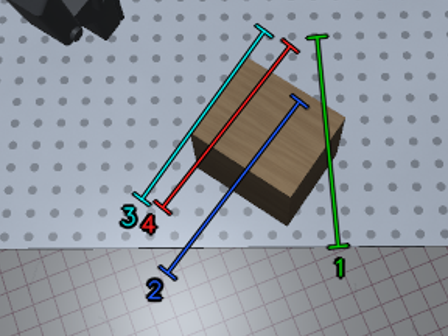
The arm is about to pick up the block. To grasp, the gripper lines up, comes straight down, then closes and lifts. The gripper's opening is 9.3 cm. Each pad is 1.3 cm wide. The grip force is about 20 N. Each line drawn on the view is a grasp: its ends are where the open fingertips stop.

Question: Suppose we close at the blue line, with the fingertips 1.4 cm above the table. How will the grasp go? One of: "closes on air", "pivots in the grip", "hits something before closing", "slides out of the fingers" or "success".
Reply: success
